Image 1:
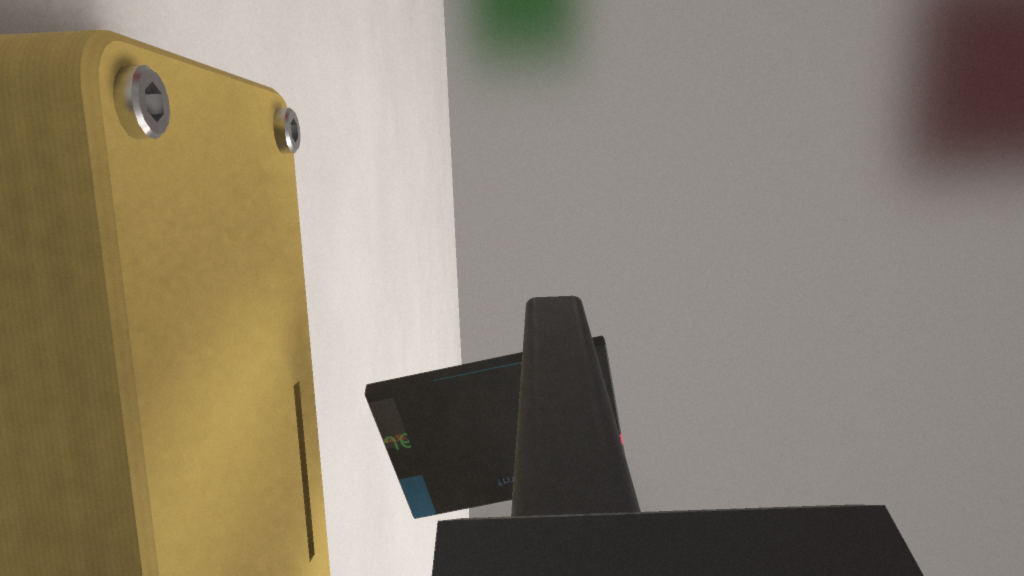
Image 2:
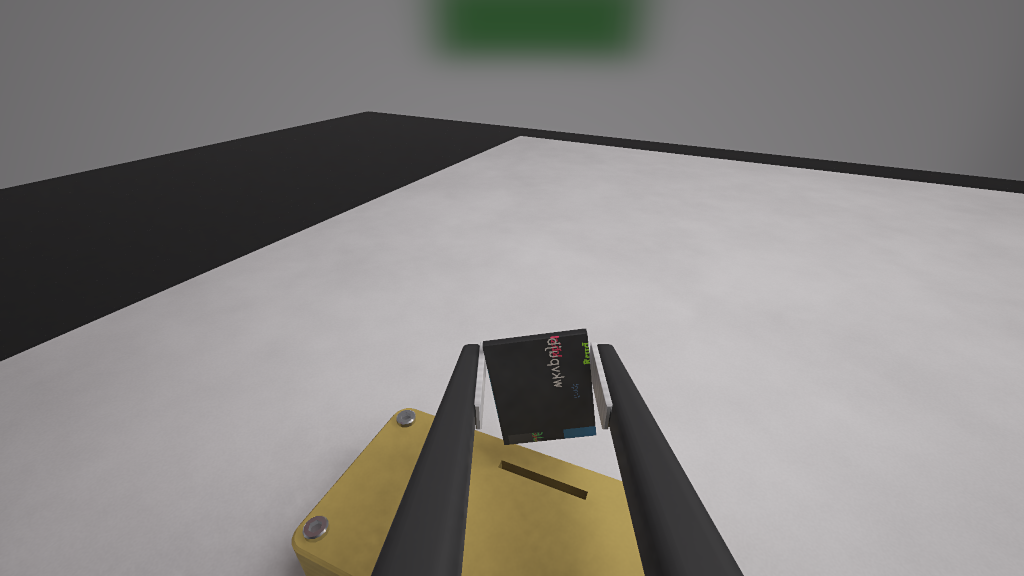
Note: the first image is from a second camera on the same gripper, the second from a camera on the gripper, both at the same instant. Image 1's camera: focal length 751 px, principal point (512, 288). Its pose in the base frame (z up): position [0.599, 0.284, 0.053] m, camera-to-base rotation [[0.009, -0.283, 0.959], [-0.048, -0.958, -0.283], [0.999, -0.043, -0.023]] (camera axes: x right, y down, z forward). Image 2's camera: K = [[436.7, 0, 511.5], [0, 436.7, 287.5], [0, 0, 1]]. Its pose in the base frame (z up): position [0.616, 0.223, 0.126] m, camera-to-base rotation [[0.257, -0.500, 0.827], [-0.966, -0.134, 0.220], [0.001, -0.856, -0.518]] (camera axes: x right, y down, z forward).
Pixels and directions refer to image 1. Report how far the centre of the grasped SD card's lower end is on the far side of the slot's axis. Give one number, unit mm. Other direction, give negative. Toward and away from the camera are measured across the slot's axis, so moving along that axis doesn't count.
5
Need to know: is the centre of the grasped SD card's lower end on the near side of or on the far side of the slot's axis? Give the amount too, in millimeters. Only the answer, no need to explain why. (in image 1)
far side, 5 mm
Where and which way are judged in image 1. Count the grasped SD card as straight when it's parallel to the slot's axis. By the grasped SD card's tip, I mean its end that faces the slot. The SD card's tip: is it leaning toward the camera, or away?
away
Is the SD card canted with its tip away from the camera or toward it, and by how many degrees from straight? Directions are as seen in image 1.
Tip away from the camera, 3°
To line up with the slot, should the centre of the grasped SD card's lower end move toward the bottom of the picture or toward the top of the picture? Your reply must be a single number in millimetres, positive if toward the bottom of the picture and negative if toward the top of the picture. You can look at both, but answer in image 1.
2
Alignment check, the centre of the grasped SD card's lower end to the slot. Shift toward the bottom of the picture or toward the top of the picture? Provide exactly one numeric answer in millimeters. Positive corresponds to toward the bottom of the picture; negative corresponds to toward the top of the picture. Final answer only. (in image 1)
2
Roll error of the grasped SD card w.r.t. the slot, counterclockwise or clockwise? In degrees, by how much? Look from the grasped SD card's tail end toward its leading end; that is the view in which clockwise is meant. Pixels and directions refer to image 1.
counterclockwise, 23°
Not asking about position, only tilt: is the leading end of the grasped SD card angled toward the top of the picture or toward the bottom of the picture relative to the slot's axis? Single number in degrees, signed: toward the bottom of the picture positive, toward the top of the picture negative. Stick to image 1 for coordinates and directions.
9
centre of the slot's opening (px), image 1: (304, 472)
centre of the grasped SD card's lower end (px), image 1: (390, 455)
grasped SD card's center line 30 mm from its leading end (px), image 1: (602, 412)
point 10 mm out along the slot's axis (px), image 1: (379, 469)
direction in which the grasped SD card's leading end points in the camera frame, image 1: [-0.98, 0.21, 0.05]
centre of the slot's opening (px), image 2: (541, 479)
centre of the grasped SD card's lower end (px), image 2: (549, 437)
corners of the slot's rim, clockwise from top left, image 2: (501, 460), (588, 491), (585, 500), (497, 467)
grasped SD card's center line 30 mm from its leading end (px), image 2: (535, 343)
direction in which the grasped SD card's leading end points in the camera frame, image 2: [0.15, 0.88, 0.46]
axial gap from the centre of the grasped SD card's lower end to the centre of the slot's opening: 11 mm
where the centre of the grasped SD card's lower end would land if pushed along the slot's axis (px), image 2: (548, 464)
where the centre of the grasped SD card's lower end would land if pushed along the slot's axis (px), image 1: (315, 458)
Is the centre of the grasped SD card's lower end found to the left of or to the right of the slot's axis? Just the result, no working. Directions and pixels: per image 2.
right
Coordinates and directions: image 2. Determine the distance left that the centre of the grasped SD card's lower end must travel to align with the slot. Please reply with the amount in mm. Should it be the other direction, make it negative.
1
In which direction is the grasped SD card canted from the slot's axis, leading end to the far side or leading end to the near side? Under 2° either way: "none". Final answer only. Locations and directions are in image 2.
near side
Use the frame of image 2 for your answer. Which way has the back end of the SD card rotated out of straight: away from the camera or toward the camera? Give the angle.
Away from the camera, 3°
